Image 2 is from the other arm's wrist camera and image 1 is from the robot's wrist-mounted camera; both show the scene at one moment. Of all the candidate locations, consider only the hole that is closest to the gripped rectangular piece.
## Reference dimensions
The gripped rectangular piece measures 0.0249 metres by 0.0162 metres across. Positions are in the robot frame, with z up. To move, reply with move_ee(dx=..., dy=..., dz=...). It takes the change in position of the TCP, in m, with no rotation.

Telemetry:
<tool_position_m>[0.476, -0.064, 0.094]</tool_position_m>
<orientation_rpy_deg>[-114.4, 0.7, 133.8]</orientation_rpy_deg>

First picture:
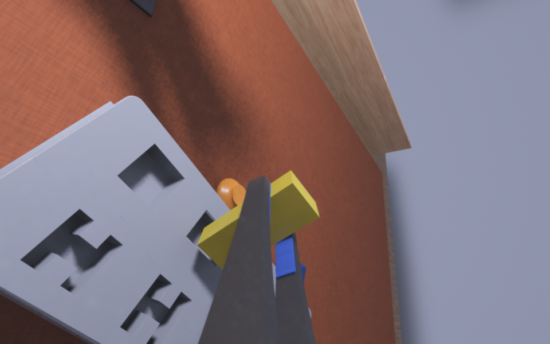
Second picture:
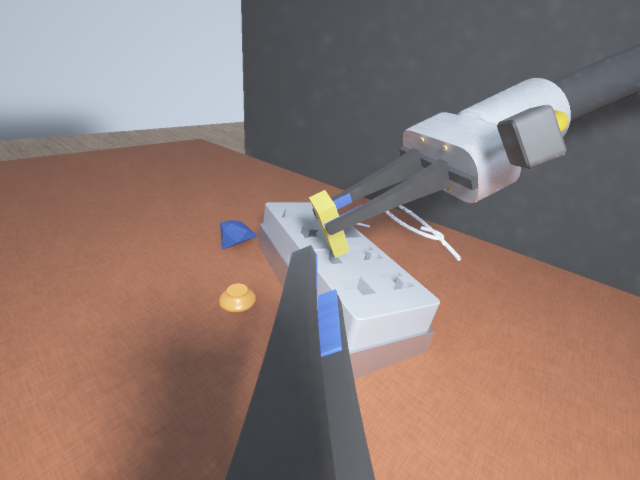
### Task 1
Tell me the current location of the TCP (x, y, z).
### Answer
[0.476, -0.064, 0.094]
